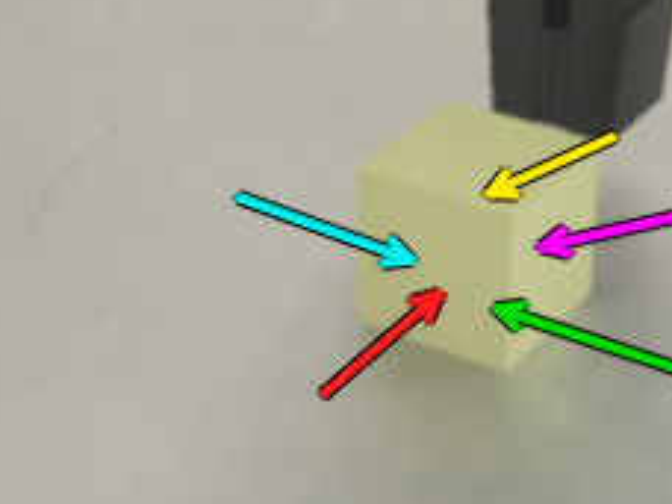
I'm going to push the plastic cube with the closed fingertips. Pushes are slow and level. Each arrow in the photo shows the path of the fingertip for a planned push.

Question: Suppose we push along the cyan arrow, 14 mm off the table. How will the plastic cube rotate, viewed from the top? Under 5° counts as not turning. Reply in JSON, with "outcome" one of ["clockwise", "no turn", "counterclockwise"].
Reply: {"outcome": "counterclockwise"}
